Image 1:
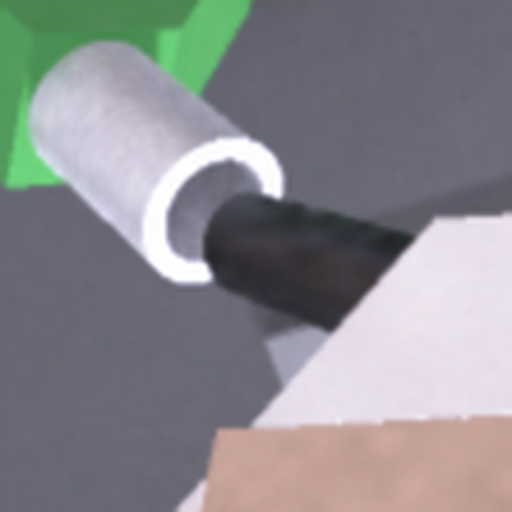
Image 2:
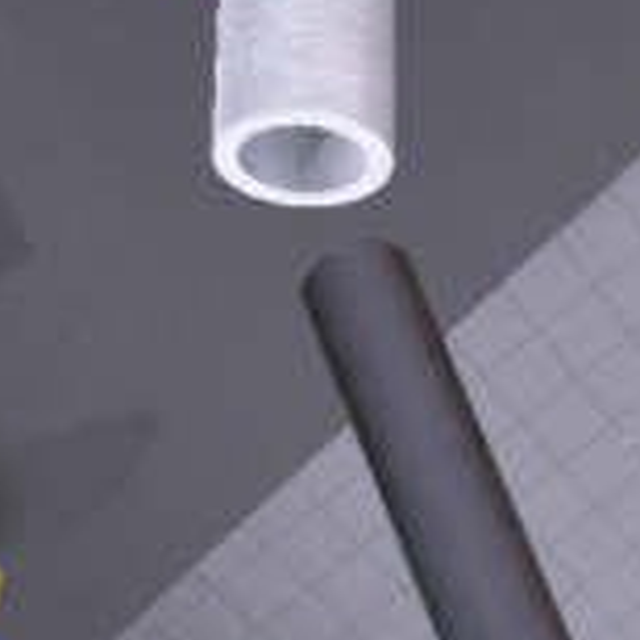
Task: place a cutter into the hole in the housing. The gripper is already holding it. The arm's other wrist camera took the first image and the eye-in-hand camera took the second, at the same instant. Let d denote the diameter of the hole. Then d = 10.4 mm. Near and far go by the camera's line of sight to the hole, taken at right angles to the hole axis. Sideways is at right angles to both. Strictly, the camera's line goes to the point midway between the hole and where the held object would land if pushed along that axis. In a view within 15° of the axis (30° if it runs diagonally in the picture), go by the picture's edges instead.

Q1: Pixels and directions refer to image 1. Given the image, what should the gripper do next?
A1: Swing the cutter's tail end 9° down in the image and 19° farther from the camera, pivoting on its leading end. Shift the cutter 5.0 mm farther from the camera. Then guide it straight in.
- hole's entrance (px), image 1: (214, 211)
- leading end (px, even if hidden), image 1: (246, 241)
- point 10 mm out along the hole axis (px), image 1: (274, 263)
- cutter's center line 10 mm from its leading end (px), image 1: (300, 260)
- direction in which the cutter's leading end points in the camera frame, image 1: [-0.54, -0.01, 0.84]
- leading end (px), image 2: (351, 268)
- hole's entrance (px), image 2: (303, 160)
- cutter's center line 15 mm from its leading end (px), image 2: (422, 441)
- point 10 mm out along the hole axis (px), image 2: (300, 276)
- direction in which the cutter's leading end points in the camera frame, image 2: [-0.38, -0.88, 0.30]
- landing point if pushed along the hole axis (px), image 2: (353, 141)
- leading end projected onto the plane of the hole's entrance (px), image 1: (181, 185)

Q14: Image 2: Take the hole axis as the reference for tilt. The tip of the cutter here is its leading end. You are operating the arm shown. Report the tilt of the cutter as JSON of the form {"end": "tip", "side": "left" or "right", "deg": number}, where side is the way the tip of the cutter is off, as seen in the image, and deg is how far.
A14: {"end": "tip", "side": "left", "deg": 21}

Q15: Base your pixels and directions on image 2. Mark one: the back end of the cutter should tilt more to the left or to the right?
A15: left
